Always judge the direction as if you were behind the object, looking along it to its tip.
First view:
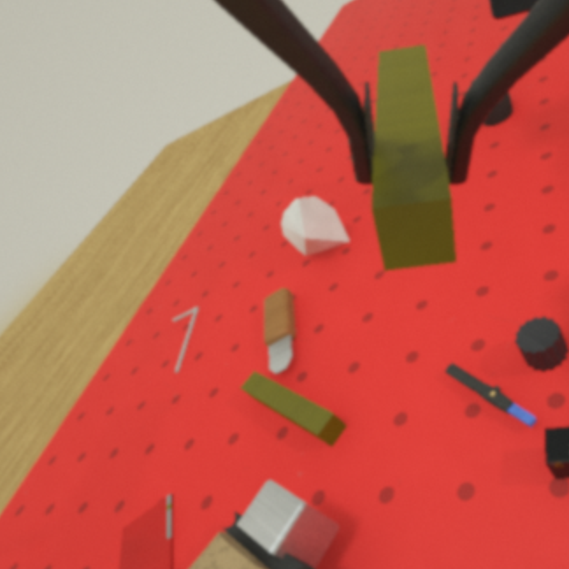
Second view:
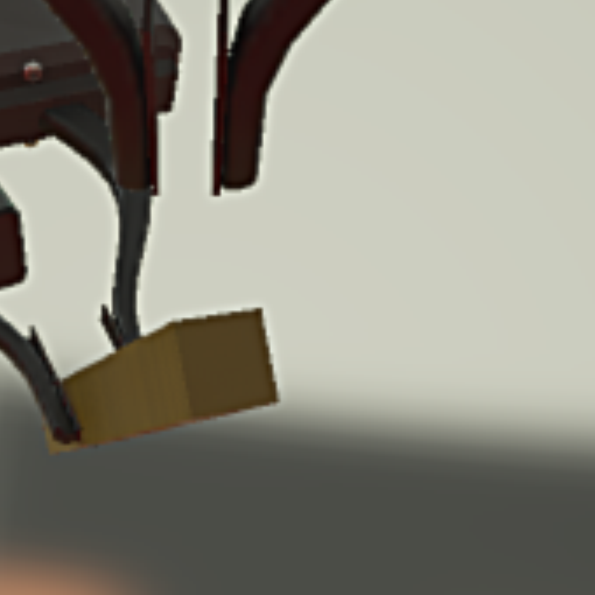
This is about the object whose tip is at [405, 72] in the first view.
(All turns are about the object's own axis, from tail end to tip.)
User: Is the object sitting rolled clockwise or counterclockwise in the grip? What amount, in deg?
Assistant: 7° counterclockwise
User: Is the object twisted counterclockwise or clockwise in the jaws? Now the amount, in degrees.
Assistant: 7° counterclockwise
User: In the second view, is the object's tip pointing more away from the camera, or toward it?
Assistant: Toward
